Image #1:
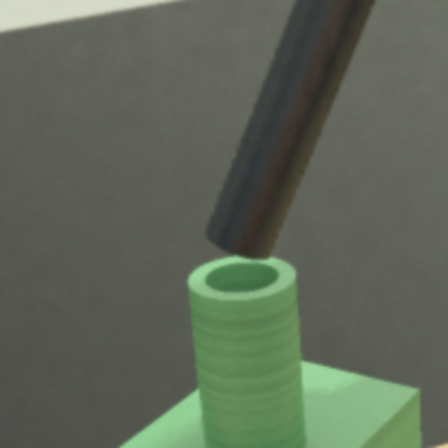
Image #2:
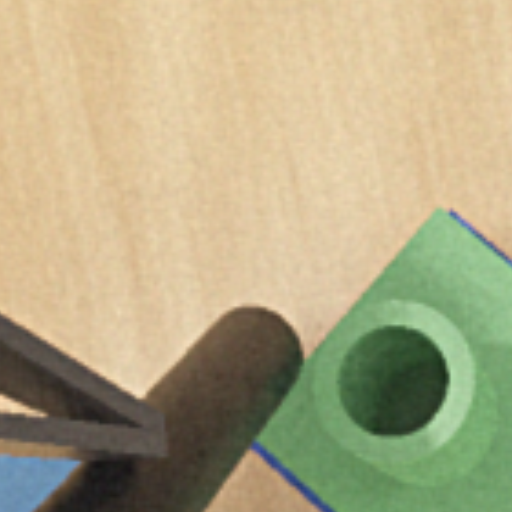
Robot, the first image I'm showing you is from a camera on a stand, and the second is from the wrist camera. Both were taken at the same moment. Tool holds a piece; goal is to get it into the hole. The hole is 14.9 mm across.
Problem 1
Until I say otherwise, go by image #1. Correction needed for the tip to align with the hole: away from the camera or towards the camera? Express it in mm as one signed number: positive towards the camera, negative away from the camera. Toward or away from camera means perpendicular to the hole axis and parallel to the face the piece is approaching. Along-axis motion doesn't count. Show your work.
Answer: Tip at (237, 243), hole at (242, 277)
Gap along the axis ≈ 13.9 mm
Pushed straight in, it lands at (243, 311)
Its miss has a component of 34.5 px towards the camera
Scale that way ≈ 2.17 px/mm
Offset = 34.5 / 2.17 = 15.9 mm
=> -15.9

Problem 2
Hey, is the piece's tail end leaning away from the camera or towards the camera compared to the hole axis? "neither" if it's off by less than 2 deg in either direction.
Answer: neither

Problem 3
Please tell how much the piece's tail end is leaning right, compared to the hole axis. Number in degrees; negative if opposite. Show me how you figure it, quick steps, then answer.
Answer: Tip at (237, 243)
30 mm back along its center line: (297, 94)
If it were straight, that would be at (224, 84)
The difference has a component of 72.1 px right
At about 5.72 px/mm, that's 72.1 / 5.72 = 12.6 mm
Its tail end leans asin(12.6 / 30) = 25° that way, so its tip points left
=> +25

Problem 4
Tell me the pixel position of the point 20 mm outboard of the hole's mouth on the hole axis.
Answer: (234, 182)

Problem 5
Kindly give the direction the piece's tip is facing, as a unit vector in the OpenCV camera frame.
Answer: [-0.38, 0.87, 0.32]

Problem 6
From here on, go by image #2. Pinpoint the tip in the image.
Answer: (253, 355)

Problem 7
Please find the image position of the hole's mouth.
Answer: (392, 381)

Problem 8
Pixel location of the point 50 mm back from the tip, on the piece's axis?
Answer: (139, 493)

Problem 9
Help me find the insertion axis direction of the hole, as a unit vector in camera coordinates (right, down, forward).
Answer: [0.26, -0.01, 0.97]

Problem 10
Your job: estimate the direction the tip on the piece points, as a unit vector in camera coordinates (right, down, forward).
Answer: [0.26, -0.42, 0.87]

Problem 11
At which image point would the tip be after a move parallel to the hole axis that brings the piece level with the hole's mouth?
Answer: (276, 371)
